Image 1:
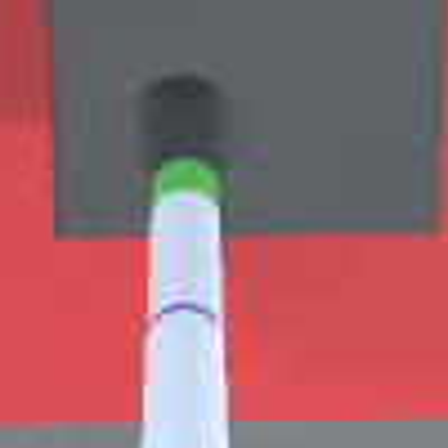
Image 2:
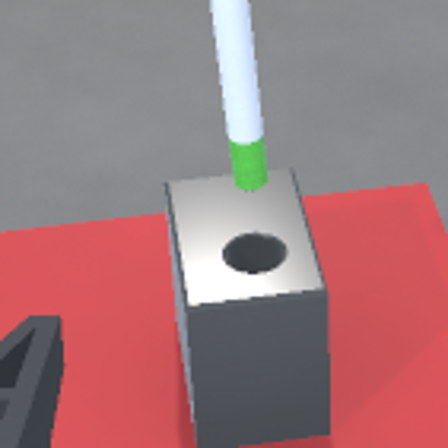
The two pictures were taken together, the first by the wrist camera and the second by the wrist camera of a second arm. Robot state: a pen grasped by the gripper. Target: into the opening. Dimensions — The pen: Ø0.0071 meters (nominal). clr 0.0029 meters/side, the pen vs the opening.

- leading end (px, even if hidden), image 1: (185,187)
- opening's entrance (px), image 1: (182,131)
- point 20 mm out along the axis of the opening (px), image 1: (182,191)
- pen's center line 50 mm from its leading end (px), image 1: (184,344)
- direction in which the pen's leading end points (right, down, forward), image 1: [-0.02, -0.39, 0.92]
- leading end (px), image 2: (251,183)
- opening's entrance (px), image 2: (254,252)
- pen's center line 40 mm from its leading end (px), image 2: (231,17)
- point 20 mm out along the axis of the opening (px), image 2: (251,178)
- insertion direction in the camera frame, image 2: [0.02, 0.79, 0.62]
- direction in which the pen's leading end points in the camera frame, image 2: [0.08, 0.78, 0.62]
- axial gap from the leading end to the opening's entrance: 18.4 mm
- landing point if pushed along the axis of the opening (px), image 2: (254,251)
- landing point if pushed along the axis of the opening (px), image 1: (184,132)
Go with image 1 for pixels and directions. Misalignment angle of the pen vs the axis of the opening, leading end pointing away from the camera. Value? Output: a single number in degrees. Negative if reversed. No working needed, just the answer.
+3
